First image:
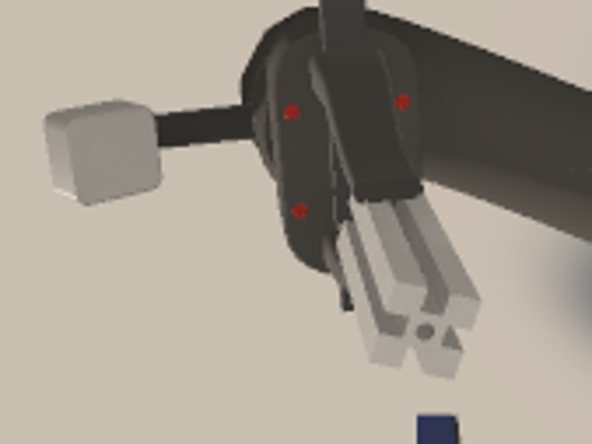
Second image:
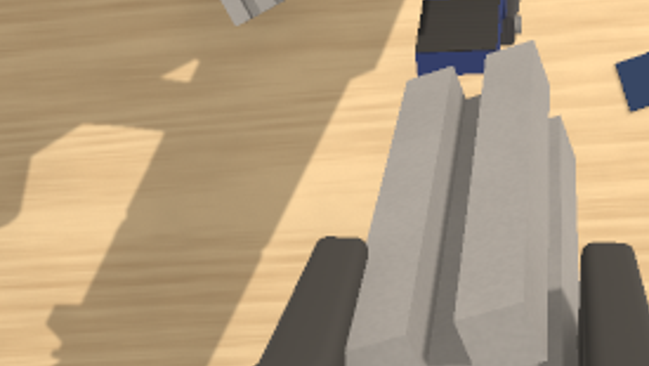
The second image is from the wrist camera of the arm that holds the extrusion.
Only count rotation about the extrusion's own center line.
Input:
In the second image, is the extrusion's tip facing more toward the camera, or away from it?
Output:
Away
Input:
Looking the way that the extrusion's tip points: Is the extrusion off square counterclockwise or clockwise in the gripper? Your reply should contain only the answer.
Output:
Counterclockwise
